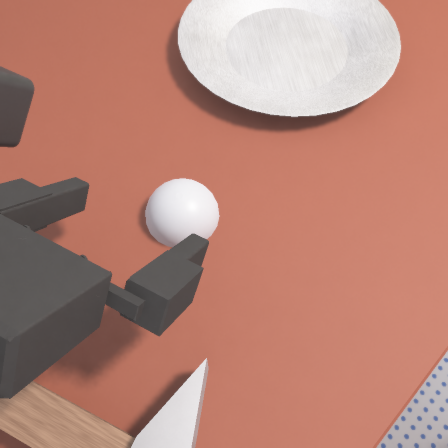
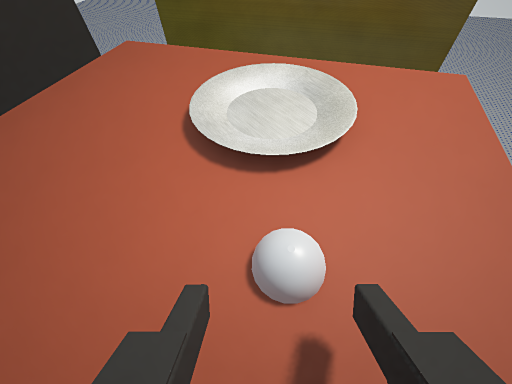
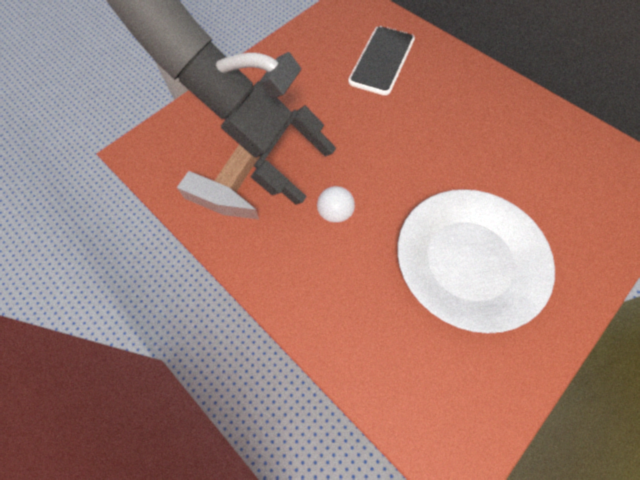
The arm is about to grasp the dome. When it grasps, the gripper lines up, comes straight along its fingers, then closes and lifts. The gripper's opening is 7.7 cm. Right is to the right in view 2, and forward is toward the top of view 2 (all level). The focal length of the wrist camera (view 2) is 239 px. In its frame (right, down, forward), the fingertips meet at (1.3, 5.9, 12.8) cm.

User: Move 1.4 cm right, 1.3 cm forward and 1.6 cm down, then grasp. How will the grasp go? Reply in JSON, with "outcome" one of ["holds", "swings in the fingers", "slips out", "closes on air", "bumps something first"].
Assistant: {"outcome": "closes on air"}

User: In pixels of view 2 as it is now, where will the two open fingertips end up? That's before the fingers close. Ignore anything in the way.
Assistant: (238, 286) and (363, 285)
